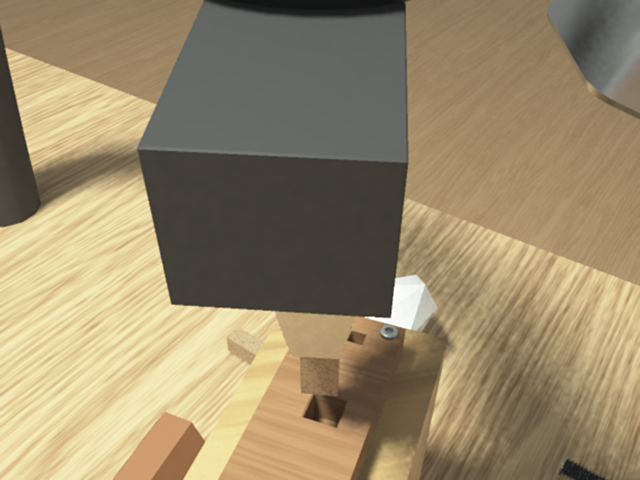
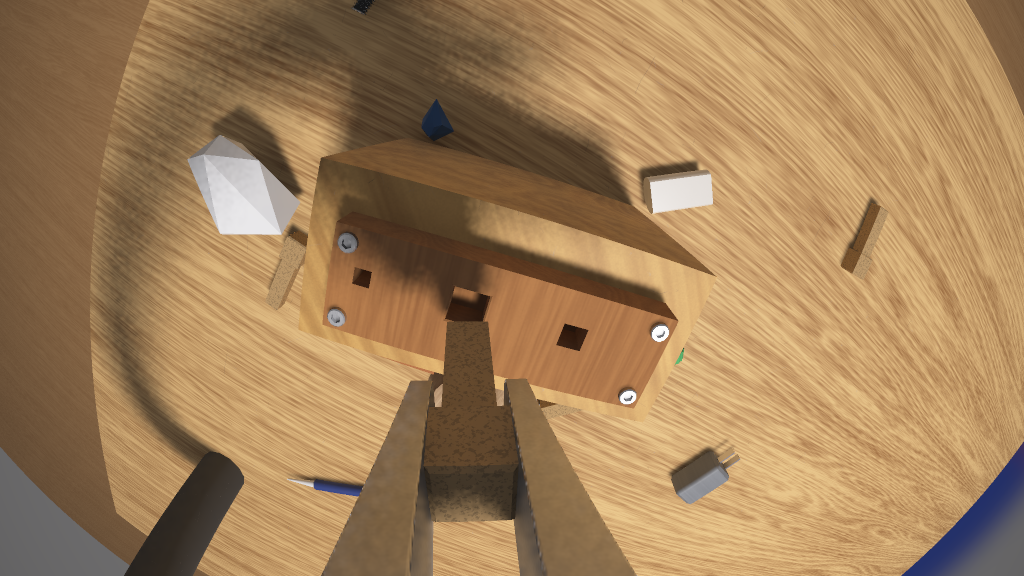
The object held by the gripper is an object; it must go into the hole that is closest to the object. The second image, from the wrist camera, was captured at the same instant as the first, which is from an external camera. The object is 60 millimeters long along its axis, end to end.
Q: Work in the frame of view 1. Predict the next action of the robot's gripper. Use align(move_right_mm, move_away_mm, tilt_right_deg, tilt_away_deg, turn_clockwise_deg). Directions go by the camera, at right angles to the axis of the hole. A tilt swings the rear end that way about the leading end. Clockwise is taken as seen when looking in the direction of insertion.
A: align(2.3, 1.8, 2, 6, 15)

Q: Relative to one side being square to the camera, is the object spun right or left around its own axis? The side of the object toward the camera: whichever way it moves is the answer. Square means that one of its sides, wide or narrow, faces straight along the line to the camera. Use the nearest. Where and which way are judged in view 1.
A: left
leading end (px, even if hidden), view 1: (320, 380)
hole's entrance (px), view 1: (325, 408)
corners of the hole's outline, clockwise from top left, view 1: (315, 390), (348, 400), (336, 426), (302, 416)
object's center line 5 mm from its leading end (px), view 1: (320, 371)
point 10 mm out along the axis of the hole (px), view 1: (326, 388)
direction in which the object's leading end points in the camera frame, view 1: [0.00, 0.72, 0.69]
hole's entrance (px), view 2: (467, 308)
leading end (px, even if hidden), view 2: (467, 338)
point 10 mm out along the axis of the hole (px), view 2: (463, 322)
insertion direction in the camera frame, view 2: [0.01, -0.38, 0.93]
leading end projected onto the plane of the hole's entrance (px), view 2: (472, 314)
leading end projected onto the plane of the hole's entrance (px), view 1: (318, 411)

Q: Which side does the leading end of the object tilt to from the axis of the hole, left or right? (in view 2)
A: left

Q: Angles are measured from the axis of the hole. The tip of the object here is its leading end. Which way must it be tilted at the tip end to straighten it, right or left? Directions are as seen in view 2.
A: right
